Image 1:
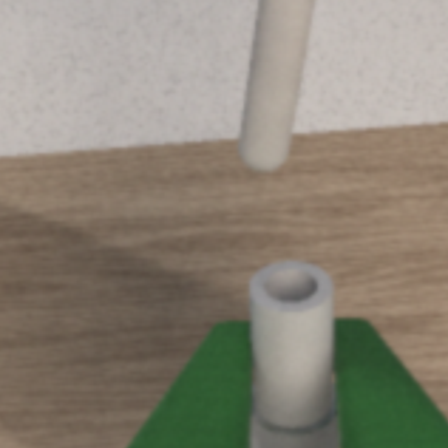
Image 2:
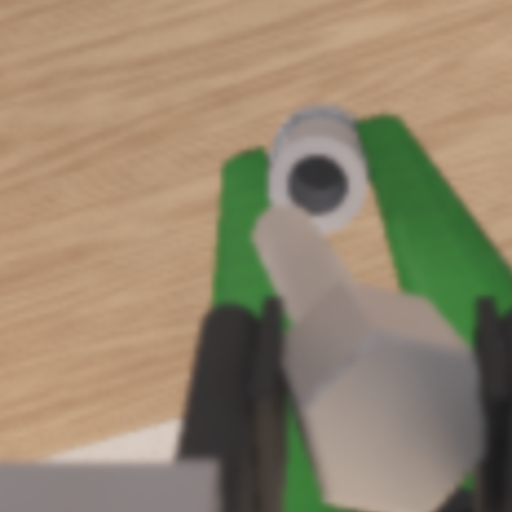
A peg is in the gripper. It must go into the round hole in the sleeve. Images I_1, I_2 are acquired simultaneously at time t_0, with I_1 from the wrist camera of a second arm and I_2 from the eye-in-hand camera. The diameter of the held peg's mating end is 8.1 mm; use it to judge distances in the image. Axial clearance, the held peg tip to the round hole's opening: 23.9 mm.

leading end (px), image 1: (260, 167)
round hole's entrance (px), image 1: (290, 285)
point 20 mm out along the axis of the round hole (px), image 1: (288, 185)
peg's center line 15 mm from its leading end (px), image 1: (273, 84)
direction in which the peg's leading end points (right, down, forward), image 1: [-0.14, 0.86, 0.50]
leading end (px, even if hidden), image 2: (281, 228)
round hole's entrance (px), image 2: (317, 185)
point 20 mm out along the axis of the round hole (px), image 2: (313, 208)
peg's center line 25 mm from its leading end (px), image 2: (310, 277)
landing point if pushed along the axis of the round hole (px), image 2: (290, 198)
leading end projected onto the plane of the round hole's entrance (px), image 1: (265, 289)
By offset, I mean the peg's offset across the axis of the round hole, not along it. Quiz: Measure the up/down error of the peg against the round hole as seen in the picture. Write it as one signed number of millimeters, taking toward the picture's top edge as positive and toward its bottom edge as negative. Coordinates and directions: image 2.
-2 mm
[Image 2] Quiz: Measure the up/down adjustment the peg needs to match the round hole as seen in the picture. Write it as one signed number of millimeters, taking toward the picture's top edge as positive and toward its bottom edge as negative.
+2 mm
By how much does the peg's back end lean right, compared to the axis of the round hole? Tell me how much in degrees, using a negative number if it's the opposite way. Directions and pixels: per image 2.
+11
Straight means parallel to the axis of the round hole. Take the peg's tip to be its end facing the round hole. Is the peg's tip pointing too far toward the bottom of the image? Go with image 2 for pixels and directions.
No
